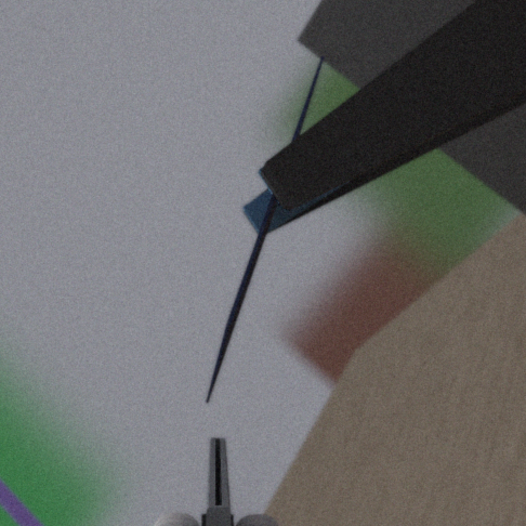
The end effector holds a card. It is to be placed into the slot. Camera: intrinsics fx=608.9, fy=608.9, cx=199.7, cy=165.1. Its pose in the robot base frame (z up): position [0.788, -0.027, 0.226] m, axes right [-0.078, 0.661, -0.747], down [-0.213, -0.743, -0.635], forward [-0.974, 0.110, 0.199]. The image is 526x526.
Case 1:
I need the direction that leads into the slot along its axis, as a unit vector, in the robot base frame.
[0.00, -0.76, -0.65]

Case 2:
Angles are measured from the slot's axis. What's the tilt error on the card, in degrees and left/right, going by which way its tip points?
19° left

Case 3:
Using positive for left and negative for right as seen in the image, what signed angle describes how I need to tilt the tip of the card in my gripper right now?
-19°

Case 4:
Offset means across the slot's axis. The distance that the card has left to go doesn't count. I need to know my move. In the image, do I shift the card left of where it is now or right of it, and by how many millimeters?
Right of it, 0.7 mm

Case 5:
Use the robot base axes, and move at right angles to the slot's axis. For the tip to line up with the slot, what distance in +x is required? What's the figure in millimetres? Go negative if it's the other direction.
1.4

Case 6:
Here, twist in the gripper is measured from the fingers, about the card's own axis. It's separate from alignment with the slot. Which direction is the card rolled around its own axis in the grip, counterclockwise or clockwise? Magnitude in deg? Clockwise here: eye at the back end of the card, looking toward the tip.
Clockwise, 5°

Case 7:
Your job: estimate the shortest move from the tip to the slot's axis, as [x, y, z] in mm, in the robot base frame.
[1.4, 0.5, -0.6]

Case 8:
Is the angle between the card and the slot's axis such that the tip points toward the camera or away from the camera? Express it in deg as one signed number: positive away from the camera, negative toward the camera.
-27

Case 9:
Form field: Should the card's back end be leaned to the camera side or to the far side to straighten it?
The back end should be leaned 27° to the camera side.

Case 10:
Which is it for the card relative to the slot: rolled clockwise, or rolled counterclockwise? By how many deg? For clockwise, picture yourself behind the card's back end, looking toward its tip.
Counterclockwise, 1°

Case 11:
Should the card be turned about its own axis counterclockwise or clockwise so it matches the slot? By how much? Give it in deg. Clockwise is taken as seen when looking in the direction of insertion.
Clockwise, 1°
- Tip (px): (215, 370)
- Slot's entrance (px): (218, 465)
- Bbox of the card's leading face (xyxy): [205, 326, 229, 402]
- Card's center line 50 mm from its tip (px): (273, 206)
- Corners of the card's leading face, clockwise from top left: (225, 326), (229, 328), (208, 402), (205, 401)
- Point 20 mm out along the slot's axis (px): (218, 372)
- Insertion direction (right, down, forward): [-0.01, 0.98, -0.21]
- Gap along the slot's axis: 20.5 mm
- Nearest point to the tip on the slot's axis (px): (218, 370)
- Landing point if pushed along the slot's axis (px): (215, 463)
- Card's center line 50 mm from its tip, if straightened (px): (217, 163)
